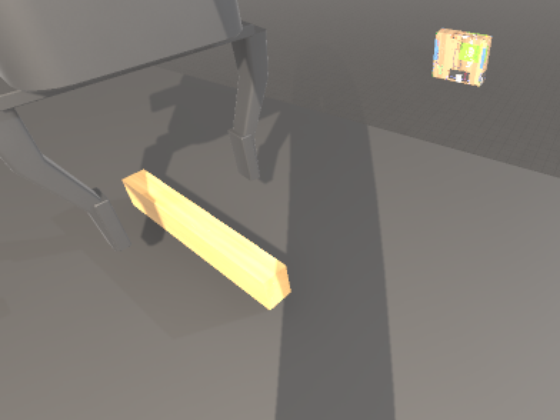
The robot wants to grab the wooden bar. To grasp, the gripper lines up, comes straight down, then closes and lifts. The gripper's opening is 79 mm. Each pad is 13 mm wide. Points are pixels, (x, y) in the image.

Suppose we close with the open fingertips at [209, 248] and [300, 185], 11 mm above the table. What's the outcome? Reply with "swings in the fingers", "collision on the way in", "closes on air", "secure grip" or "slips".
collision on the way in
